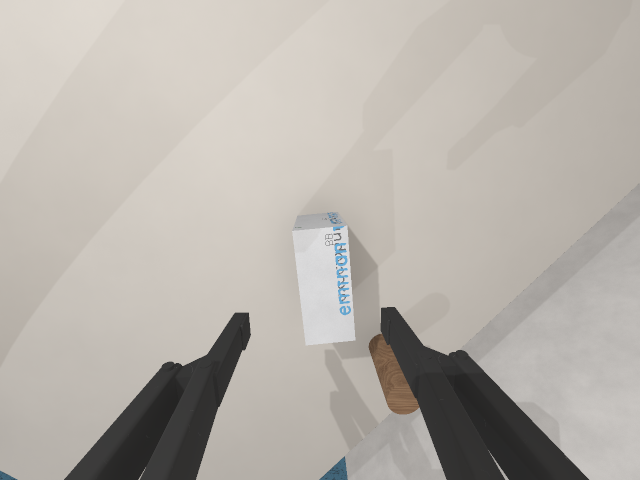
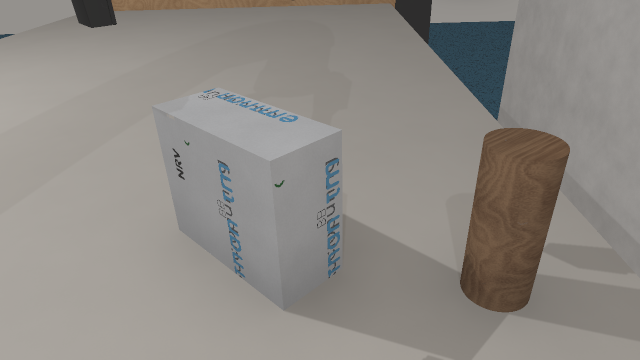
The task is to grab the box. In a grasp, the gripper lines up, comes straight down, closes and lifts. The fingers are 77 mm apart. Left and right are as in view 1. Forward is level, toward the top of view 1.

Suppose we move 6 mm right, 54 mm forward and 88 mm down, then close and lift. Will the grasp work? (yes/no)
no

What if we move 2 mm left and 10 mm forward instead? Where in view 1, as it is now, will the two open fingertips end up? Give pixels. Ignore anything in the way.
[246, 308] and [378, 303]

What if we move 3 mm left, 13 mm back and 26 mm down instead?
[254, 320] and [365, 316]

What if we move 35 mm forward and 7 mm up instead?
[243, 271] and [387, 266]

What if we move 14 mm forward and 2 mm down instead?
[249, 299] and [380, 294]
